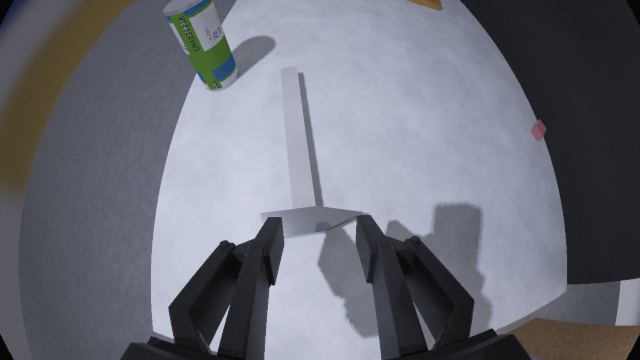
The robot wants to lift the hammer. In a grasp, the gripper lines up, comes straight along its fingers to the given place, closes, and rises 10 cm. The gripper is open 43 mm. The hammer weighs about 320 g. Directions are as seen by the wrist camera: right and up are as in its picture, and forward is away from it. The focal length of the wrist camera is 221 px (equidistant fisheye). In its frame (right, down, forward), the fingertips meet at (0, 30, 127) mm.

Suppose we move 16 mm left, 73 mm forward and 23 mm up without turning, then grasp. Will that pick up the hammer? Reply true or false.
true
